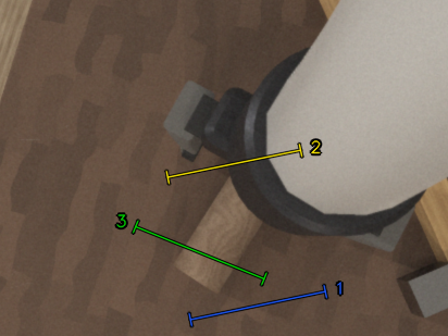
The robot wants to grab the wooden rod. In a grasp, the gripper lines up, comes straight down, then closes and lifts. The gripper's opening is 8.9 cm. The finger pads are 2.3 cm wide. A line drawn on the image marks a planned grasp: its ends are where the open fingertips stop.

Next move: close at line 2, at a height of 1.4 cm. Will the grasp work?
No.
